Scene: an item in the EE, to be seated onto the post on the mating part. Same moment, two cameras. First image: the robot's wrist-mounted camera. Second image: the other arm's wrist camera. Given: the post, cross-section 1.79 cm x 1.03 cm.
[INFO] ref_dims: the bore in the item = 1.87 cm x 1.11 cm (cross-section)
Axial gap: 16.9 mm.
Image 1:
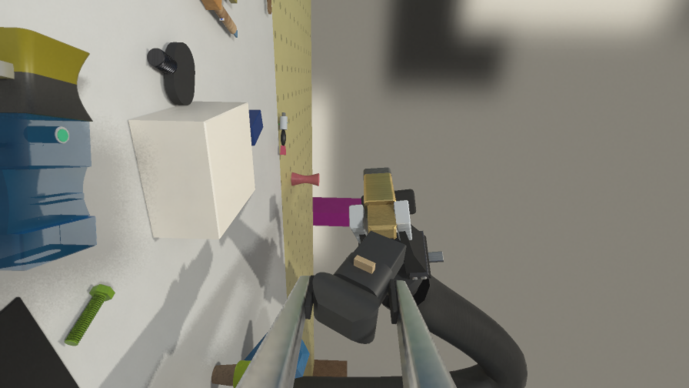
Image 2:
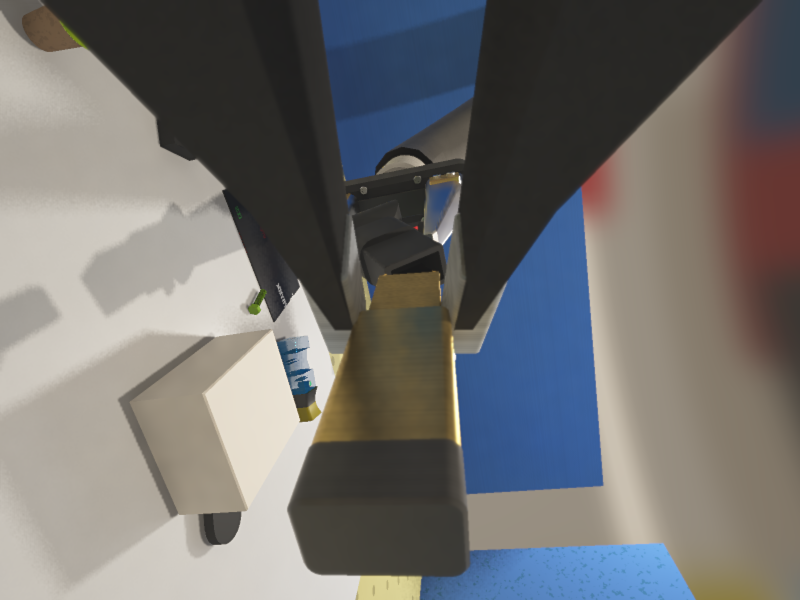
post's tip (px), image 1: (382, 233)
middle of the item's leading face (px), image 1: (386, 247)
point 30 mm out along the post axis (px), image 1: (385, 266)
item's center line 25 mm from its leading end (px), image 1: (366, 275)
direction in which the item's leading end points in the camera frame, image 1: [0.52, -0.47, 0.72]
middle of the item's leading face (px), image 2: (418, 274)
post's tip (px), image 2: (410, 286)
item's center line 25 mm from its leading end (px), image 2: (390, 254)
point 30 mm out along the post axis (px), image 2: (414, 253)
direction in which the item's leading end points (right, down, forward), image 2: [0.41, 0.37, -0.83]
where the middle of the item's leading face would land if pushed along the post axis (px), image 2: (416, 295)
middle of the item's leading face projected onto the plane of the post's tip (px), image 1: (384, 229)

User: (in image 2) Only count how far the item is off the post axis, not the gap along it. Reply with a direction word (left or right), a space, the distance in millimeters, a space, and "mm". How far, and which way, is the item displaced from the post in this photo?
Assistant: right 2.1 mm

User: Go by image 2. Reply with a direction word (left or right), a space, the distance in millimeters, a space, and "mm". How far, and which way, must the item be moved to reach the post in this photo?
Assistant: left 2.1 mm

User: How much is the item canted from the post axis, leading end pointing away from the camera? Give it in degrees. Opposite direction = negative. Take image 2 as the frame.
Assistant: -4

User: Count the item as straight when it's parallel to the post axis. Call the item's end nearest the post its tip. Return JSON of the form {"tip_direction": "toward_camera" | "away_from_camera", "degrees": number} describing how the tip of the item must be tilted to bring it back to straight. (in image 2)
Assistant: {"tip_direction": "away_from_camera", "degrees": 4}

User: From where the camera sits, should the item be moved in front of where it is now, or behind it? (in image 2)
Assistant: in front

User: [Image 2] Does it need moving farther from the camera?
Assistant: No.

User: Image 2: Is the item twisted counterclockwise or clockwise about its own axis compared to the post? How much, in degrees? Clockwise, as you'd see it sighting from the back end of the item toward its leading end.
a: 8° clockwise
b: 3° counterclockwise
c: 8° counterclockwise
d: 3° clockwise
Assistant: a

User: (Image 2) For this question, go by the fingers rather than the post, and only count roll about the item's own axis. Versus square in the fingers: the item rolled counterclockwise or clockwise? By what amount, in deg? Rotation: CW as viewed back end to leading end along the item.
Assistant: 1° clockwise

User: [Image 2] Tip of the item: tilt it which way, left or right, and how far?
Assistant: 28° to the left

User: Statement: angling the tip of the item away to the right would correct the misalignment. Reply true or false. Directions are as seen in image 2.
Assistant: false
